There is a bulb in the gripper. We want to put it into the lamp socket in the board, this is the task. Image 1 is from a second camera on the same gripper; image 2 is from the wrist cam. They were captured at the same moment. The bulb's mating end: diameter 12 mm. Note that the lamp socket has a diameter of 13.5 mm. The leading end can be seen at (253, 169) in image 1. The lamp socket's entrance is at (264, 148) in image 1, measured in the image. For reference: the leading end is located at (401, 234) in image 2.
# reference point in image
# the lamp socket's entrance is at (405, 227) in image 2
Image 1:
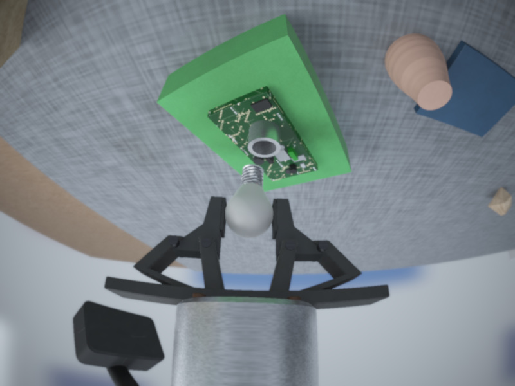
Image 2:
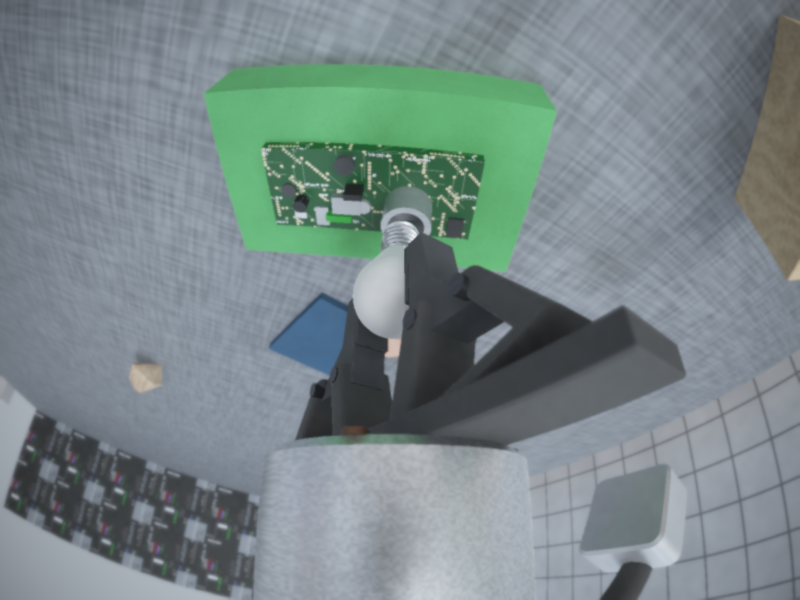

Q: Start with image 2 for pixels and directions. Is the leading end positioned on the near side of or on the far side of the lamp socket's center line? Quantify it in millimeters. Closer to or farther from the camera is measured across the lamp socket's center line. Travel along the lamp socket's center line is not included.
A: near side, 7 mm
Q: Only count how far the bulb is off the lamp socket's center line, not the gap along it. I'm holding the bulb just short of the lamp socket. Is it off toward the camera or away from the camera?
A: It's off toward the camera.
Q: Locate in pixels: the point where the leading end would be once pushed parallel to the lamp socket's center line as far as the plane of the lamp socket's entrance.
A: (403, 211)
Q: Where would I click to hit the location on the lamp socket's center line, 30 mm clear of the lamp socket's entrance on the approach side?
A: (398, 291)
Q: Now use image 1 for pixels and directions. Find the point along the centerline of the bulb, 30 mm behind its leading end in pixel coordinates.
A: (248, 220)
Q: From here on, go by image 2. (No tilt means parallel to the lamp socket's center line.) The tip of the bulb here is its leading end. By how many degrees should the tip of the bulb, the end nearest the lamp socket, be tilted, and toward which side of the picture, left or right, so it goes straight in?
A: 1.6° to the right
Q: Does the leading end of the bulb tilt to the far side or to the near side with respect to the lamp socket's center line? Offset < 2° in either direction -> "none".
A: none
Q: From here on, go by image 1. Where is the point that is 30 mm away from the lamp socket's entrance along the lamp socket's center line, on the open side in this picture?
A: (262, 196)
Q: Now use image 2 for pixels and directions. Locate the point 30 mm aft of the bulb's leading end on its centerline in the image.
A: (395, 306)
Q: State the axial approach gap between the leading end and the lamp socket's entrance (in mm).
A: 12 mm
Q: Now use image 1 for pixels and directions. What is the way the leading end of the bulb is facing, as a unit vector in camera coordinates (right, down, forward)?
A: [0.07, -0.88, 0.47]
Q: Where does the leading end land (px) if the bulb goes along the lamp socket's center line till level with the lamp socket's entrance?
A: (254, 152)
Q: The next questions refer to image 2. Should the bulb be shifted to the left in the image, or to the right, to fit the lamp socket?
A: It should be shifted to the right.
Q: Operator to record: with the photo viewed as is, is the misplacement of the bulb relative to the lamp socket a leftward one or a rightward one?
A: Leftward
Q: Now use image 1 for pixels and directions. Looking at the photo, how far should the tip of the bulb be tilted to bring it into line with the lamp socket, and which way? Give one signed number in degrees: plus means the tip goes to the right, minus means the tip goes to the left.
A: -1.9°
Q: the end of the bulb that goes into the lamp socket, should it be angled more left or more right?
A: left
